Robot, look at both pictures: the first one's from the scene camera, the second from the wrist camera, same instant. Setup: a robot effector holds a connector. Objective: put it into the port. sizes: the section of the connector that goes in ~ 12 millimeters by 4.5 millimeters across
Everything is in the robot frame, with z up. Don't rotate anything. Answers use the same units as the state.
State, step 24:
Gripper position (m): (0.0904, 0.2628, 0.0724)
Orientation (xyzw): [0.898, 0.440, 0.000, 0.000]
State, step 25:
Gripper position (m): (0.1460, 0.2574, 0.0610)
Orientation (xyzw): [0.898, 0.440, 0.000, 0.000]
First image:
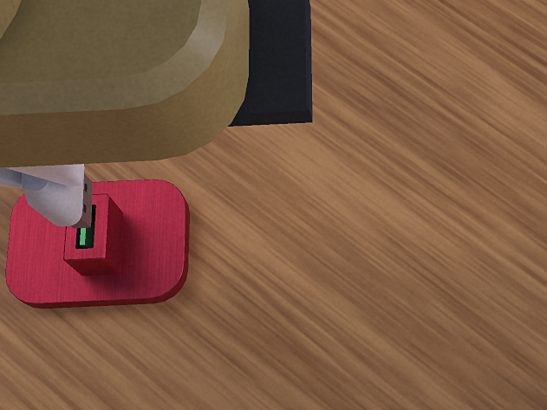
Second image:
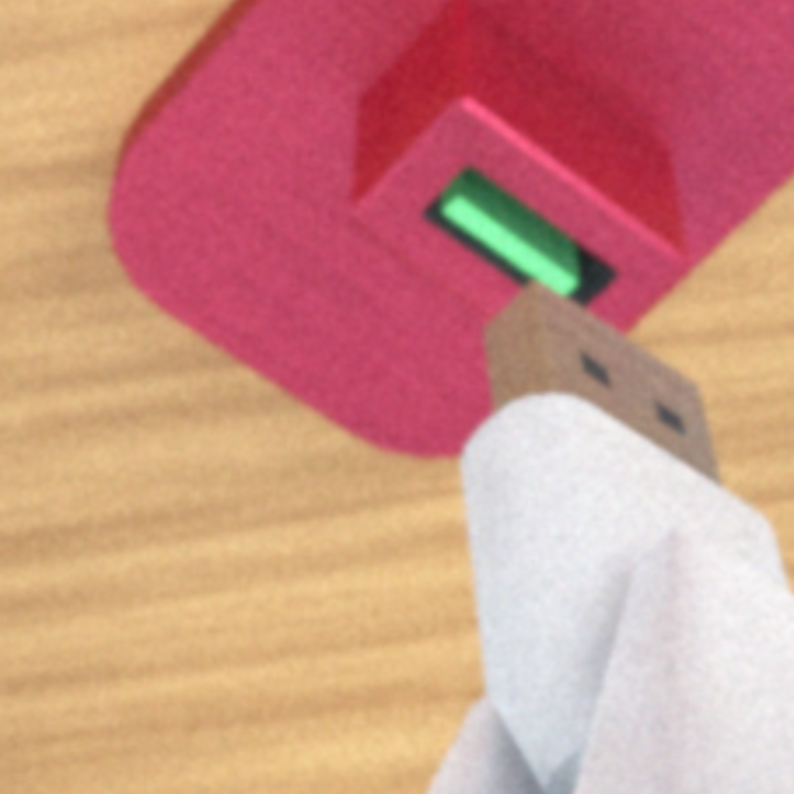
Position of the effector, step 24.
(0.0904, 0.2628, 0.0724)

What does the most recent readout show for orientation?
[0.898, 0.440, 0.000, 0.000]

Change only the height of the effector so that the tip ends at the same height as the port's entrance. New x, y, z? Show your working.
Now at (0.1460, 0.2574, 0.0610)
Move by (0.0000, 0.0000, -0.0170)
x: 0.1460 + 0.0000 = 0.1460
y: 0.2574 + 0.0000 = 0.2574
z: 0.0610 - 0.0170 = 0.0440
Final answer: (0.1460, 0.2574, 0.0440)

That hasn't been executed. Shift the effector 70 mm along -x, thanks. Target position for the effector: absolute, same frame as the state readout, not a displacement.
(0.0760, 0.2574, 0.0610)
